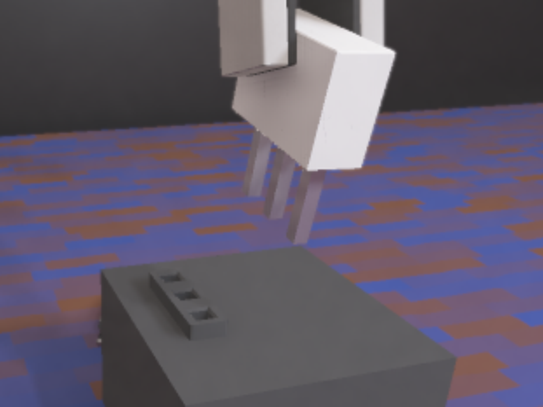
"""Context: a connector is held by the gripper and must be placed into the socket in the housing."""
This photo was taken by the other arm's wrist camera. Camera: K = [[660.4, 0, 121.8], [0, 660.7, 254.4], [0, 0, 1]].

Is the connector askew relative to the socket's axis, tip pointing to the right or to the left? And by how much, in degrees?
left, 6°
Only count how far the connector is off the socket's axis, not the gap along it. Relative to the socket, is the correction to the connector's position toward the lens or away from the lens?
Away from the lens
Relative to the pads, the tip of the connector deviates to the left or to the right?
left
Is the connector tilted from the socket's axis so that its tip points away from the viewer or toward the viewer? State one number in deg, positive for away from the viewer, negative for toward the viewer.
7
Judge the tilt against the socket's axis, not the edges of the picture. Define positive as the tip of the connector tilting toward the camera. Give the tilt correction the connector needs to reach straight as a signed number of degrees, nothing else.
7
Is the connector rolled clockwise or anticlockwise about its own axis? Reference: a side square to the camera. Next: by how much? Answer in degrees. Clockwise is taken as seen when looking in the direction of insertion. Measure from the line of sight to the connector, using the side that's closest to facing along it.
anticlockwise, 33°
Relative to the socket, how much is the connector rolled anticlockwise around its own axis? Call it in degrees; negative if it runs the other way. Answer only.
1
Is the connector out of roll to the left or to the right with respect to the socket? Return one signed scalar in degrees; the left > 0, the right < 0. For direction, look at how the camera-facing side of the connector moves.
-1
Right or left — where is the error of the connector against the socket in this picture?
Right
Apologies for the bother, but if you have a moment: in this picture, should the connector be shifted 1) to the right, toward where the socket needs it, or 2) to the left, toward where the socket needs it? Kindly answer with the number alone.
2
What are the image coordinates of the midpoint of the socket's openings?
x=185, y=294
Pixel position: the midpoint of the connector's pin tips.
x=272, y=215
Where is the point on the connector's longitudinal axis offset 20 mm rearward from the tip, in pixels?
x=290, y=139
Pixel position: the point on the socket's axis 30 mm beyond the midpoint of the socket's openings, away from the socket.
x=190, y=193
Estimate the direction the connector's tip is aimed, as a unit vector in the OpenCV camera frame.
[-0.09, 0.85, 0.52]
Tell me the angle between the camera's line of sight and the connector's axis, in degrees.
64°
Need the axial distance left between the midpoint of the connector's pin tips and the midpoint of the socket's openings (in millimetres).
29.0 mm
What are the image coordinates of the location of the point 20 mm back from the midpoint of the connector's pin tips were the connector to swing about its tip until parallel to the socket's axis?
x=280, y=135
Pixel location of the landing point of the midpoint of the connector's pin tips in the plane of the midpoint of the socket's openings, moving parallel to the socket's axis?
x=262, y=318
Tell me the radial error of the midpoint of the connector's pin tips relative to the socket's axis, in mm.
23.7 mm
